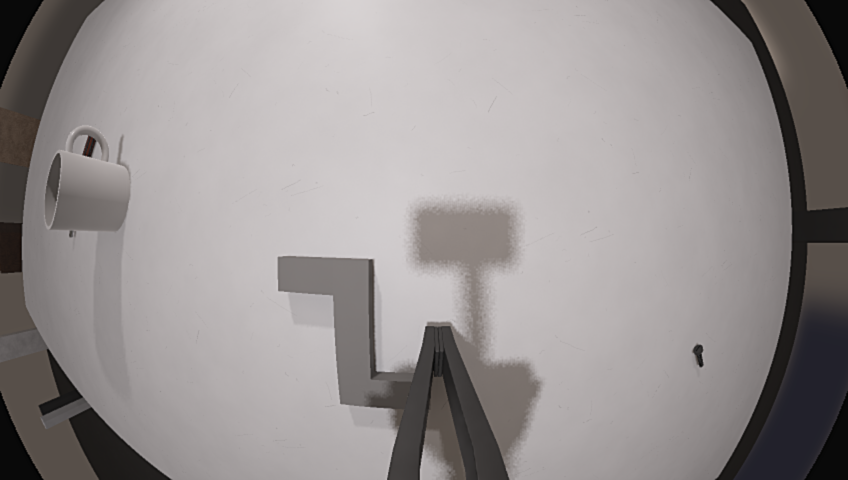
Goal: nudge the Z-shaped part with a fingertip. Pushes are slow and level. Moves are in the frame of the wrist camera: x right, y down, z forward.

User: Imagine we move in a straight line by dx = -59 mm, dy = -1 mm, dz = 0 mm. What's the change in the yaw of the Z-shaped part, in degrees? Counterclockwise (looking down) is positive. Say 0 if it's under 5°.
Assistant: 0

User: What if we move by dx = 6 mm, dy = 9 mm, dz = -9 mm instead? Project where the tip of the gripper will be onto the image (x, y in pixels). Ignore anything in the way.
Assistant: (446, 358)
